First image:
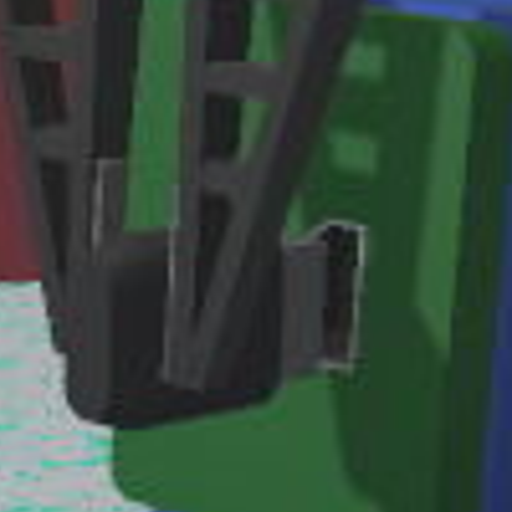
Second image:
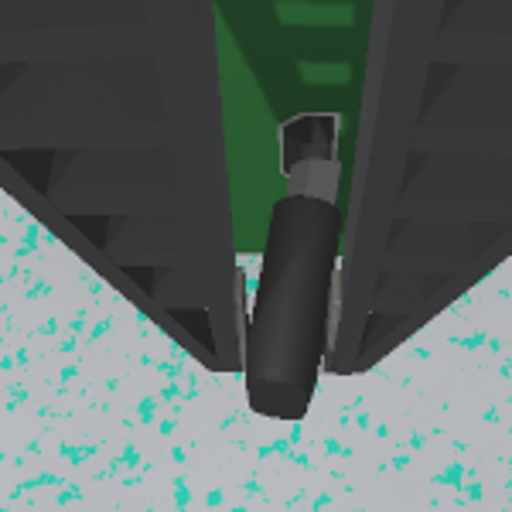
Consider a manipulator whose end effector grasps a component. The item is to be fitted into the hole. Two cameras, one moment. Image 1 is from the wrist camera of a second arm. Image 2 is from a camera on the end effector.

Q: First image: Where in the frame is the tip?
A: [304, 303]
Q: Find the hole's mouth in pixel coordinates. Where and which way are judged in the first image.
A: [330, 293]
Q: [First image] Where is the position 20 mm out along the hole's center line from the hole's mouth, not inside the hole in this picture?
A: [233, 307]
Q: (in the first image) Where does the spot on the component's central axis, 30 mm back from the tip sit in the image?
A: [123, 333]
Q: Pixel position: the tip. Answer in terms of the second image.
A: [314, 186]
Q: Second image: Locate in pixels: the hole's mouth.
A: [308, 150]
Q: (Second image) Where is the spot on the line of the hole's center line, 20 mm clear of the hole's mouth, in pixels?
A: [307, 257]
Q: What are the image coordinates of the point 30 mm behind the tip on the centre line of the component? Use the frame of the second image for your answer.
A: [283, 364]
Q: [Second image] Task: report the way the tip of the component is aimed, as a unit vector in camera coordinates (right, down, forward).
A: [0.17, -0.93, 0.33]
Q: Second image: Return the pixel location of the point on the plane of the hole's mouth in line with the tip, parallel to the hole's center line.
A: [314, 152]
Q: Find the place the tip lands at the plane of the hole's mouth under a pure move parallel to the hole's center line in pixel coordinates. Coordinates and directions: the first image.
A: [336, 298]
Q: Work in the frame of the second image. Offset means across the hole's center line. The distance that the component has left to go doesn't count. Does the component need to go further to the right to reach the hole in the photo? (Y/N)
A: N
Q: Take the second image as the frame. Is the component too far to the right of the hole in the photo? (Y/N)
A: Y
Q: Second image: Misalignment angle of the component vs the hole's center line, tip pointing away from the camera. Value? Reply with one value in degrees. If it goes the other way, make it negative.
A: -3.2
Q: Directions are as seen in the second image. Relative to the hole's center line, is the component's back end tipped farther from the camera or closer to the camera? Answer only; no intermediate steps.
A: Farther
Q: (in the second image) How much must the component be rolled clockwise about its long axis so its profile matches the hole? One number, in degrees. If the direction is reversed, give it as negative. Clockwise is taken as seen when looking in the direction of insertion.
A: -0.6
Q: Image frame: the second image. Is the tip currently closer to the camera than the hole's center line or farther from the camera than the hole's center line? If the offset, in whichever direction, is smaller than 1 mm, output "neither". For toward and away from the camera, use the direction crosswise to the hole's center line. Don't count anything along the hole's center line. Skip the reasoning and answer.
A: neither
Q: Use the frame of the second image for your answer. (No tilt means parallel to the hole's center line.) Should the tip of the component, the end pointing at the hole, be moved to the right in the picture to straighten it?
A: No
